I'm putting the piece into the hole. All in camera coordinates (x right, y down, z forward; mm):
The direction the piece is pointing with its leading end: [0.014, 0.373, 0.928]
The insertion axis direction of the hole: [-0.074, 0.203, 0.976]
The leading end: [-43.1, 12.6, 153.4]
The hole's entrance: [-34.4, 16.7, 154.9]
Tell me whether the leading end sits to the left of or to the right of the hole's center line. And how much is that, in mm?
left, 8.9 mm
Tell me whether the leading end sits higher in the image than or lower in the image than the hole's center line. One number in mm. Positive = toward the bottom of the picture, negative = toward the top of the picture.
-3.6
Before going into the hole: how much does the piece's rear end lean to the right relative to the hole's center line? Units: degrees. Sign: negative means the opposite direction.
-5
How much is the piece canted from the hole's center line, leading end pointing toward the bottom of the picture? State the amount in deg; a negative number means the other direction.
10
